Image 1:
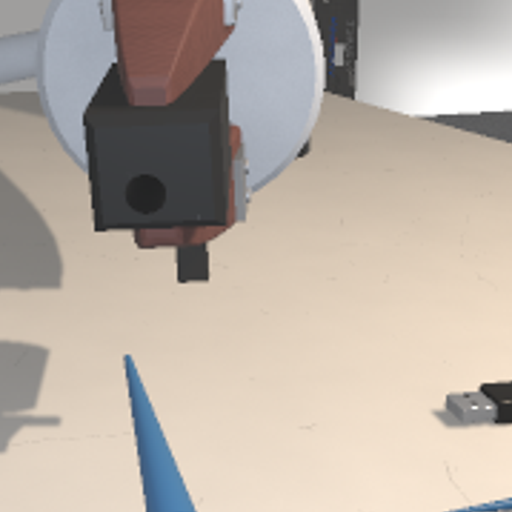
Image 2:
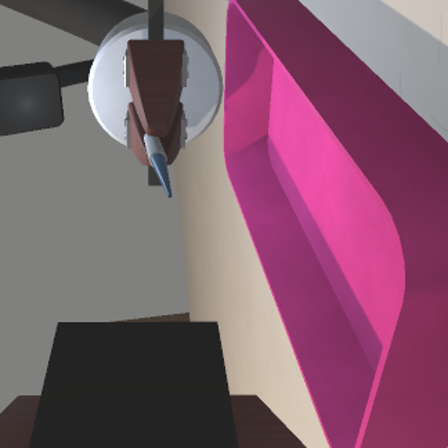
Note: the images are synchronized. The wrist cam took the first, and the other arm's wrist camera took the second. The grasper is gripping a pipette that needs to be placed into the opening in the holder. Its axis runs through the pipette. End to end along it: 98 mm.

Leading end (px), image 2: (170, 195)
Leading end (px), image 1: (127, 358)
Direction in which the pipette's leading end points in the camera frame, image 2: [0.06, 0.14, -0.99]
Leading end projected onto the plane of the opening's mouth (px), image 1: (162, 209)
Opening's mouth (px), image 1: (145, 194)

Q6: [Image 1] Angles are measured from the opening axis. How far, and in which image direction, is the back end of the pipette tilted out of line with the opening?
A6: 11° to the right

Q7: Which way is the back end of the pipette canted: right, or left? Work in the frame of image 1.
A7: It's canted right.

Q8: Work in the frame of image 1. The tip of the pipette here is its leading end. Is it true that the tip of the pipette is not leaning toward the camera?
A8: Yes

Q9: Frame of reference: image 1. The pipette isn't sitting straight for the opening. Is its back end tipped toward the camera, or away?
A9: Toward
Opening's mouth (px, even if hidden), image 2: (163, 367)
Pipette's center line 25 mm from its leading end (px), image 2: (163, 175)
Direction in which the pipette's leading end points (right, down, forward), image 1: [-0.24, -0.28, 0.93]
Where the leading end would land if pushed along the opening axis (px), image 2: (183, 381)

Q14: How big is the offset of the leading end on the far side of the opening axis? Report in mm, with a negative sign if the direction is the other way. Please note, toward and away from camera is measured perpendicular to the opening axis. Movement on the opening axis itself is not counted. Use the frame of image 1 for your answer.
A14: +2.3

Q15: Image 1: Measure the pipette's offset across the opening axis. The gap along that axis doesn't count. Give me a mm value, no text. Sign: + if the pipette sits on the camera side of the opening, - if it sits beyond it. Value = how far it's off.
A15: -2.3
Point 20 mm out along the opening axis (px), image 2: (161, 288)
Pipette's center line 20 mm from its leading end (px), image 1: (144, 419)
